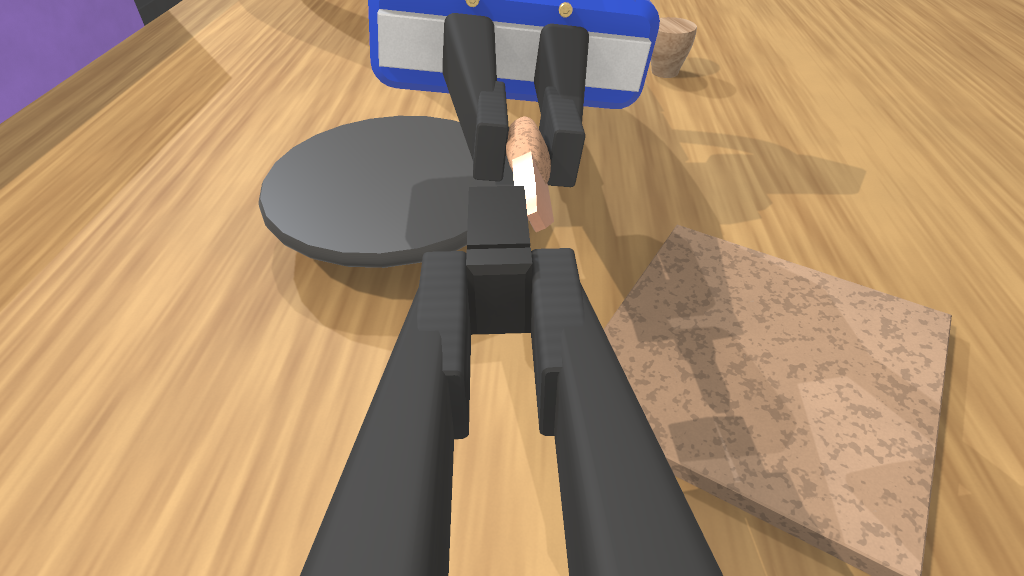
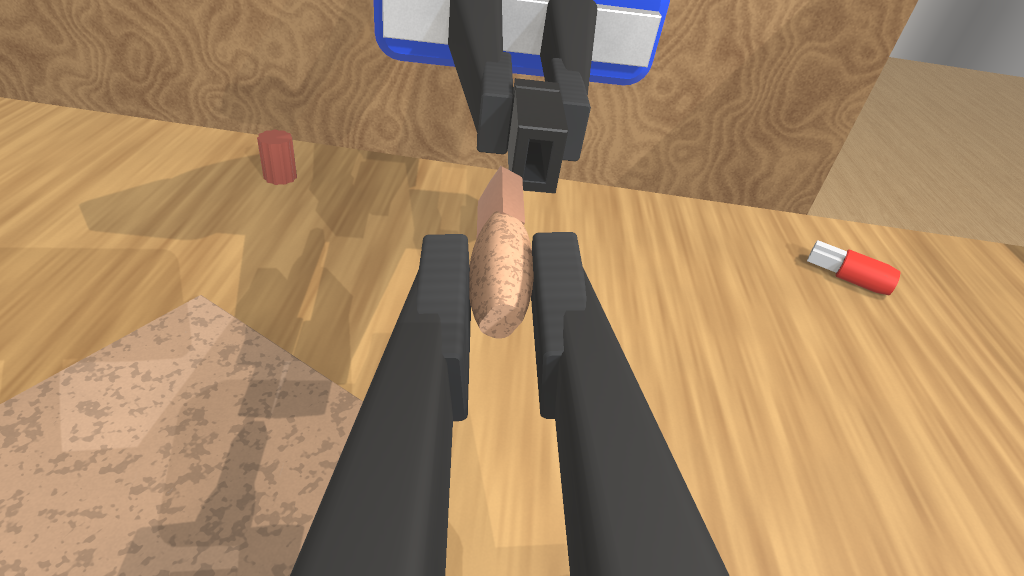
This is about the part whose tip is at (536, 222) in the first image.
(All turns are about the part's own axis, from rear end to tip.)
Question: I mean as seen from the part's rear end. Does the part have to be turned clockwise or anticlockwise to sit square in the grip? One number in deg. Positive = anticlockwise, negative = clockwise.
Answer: 32

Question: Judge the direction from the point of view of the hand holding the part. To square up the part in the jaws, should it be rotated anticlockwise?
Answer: yes

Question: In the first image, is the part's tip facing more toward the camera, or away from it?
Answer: toward

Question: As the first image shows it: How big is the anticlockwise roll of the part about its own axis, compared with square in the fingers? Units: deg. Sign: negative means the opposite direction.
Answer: 32

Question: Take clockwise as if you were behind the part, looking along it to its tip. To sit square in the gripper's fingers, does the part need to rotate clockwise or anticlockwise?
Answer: anticlockwise
